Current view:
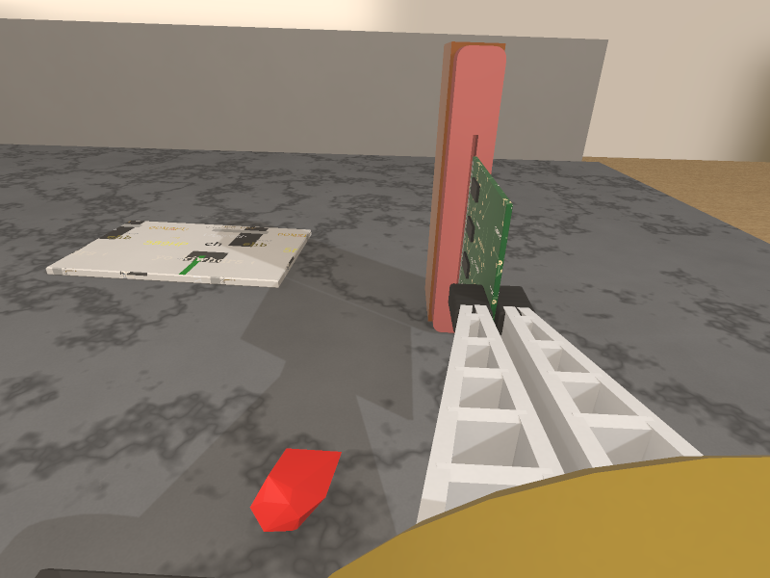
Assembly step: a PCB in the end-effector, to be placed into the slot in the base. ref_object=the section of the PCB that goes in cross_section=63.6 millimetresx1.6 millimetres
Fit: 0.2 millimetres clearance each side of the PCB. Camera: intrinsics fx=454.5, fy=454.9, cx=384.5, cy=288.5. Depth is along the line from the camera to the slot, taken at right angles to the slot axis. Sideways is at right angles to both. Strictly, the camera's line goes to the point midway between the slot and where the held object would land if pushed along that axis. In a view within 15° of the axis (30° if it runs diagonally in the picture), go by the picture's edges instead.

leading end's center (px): x=465, y=238
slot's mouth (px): x=466, y=217
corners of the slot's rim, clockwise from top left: x=472, y=136, x=478, y=137, x=460, y=286, x=456, y=286
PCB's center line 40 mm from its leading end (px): x=480, y=282
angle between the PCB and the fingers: 0°
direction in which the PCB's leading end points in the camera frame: [0.04, -0.45, 0.89]
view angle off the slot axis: 19°
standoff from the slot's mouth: 7.1 mm
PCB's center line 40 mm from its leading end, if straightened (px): x=480, y=282
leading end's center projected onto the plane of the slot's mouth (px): x=463, y=232
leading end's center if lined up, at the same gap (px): x=468, y=223
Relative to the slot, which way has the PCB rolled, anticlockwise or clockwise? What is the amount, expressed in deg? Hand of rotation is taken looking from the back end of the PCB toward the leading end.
0°
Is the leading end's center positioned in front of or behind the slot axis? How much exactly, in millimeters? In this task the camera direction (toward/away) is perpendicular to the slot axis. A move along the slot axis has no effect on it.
behind, 5.5 mm
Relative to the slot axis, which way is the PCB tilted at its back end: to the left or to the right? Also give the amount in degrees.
0°
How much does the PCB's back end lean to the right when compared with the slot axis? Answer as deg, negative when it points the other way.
0
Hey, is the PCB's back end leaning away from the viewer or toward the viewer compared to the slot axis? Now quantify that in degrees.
0°
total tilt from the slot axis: 0°
